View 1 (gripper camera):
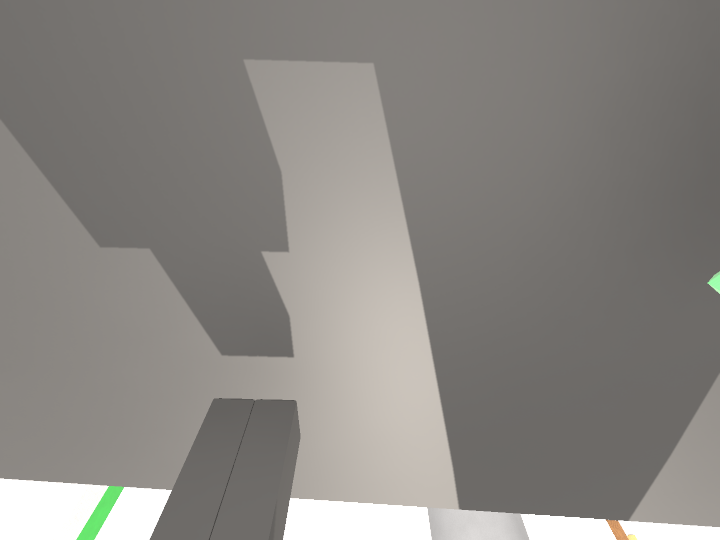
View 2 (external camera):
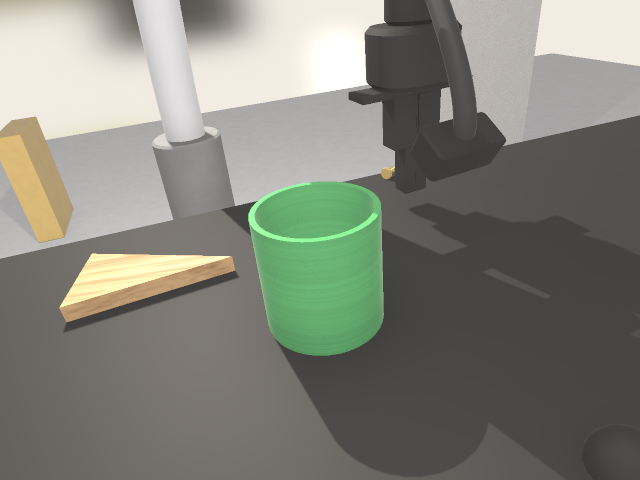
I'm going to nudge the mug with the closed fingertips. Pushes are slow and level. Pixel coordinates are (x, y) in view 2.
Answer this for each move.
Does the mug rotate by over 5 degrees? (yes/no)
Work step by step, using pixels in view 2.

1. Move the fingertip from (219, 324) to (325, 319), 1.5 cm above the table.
Center of mass: (322, 267)
Looking along the push, its line passes 2.9 cm right of the center of mass.
Pushing on the right turns it counterclockwise.
Answer: yes
